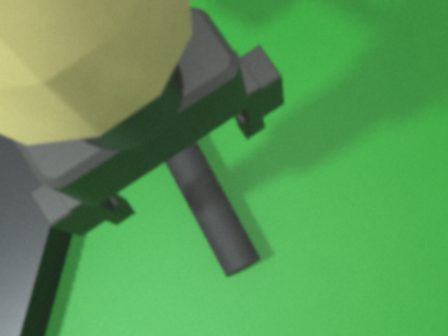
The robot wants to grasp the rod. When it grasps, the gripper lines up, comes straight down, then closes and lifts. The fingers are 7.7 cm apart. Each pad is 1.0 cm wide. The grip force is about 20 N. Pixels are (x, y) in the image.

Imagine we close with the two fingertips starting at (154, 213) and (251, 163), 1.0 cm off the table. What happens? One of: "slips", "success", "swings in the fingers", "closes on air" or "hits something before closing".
success
